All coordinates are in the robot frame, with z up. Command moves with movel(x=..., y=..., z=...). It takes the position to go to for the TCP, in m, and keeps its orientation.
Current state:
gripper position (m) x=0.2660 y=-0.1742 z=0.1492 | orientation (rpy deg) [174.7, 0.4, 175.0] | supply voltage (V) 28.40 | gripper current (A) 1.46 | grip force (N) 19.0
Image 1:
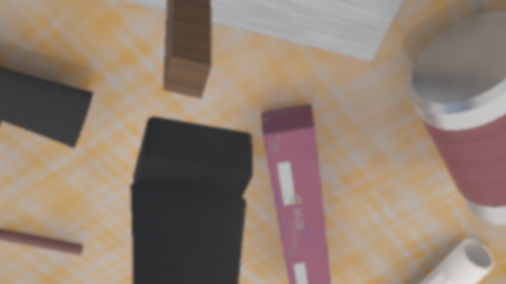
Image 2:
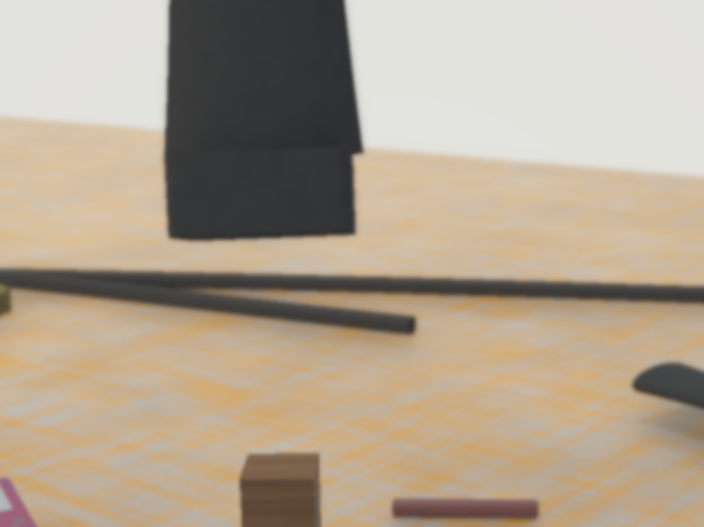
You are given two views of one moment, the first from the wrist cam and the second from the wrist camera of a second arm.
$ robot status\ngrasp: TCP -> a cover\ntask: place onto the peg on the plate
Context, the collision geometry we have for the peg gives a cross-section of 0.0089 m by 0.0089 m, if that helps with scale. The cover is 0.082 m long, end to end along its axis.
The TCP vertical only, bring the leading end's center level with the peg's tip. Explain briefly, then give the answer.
Now at x=0.2660 y=-0.1742 z=0.1492
Move by x=0.0000 y=0.0000 z=-0.0289
x: 0.2660 + 0.0000 = 0.2660
y: -0.1742 + 0.0000 = -0.1742
z: 0.1492 - 0.0289 = 0.1203
Answer: movel(x=0.2660, y=-0.1742, z=0.1203)
